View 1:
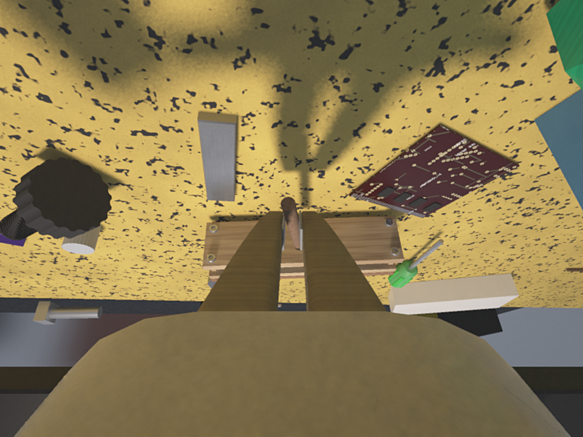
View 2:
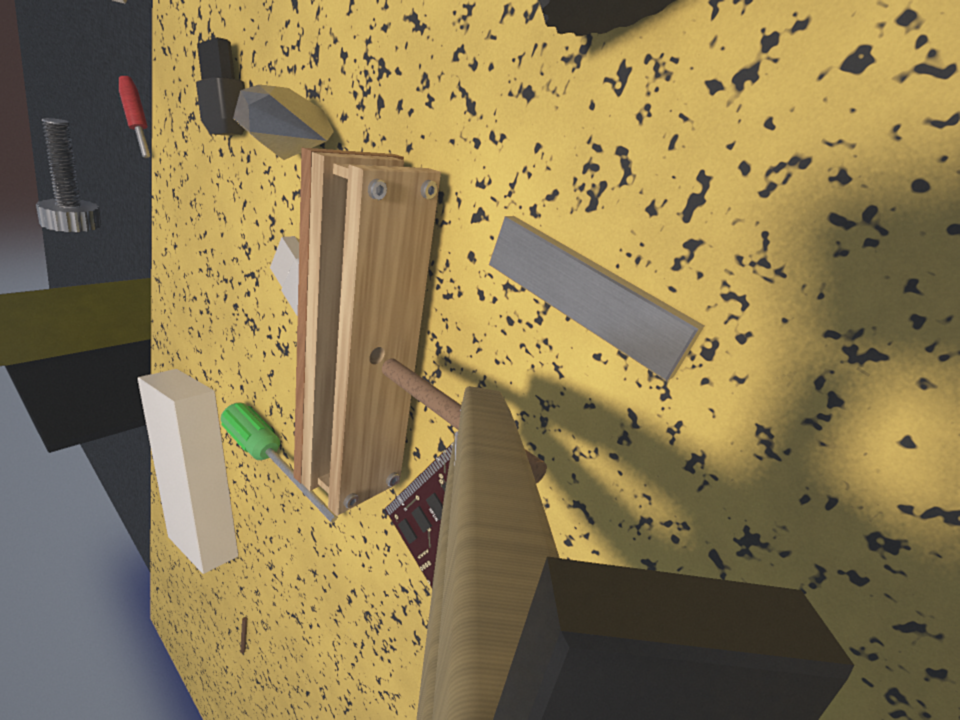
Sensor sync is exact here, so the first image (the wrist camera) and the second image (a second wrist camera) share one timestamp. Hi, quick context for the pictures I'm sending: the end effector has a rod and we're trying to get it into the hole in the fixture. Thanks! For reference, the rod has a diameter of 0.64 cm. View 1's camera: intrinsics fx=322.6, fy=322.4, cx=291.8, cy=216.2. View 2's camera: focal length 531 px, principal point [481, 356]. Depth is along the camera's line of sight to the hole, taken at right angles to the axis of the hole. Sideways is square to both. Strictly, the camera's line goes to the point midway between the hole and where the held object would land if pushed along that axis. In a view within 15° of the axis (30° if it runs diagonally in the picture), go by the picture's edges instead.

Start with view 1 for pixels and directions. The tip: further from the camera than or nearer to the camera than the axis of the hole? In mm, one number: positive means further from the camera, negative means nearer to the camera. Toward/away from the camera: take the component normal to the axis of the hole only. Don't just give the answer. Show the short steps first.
View 1: tip at [298, 243], hole at [299, 245]
View 2: tip at [390, 367], hole at [376, 355]
Let g be the gap along the axis, d the offset away from view 1's camera, and s the offset to the right in view 1
s ≈ -0.8 mm
In view 1 it looks 1.5 mm out along the axis: 0.4 g + 0.92 d = 1.5
In view 2 it looks 5.8 mm out along the axis: 0.74 g + 0.56 d + 0.36 s = 5.8
Solving: g = 10.4 mm, d = -2.9 mm
Answer: -2.9
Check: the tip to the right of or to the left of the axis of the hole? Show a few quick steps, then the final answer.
Tip at [298, 243], hole at [299, 245]
Gap along the axis ≈ 10.3 mm
Pushed straight in, it lands at [298, 249]
Its miss has a component of 1.2 px to the left
Scale that way ≈ 1.53 px/mm
Offset = 1.2 / 1.53 = 0.8 mm
Answer: Left
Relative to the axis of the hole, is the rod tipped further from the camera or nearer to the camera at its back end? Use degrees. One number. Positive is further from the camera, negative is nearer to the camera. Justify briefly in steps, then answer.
If it were straight, the rod would be seen about 24° from end-on
It's seen about 14° from end-on
Its back end leans 24 - 14 = 10° nearer to the camera, so its tip points further from the camera
Answer: -10
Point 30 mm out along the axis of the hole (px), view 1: [300, 225]
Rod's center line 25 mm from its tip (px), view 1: [295, 232]
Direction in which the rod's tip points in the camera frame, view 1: [0.08, 0.32, 0.95]
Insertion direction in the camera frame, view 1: [0.00, 0.48, 0.88]
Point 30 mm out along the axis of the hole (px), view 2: [436, 393]
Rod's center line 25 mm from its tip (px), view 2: [433, 398]
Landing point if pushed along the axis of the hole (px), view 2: [370, 354]
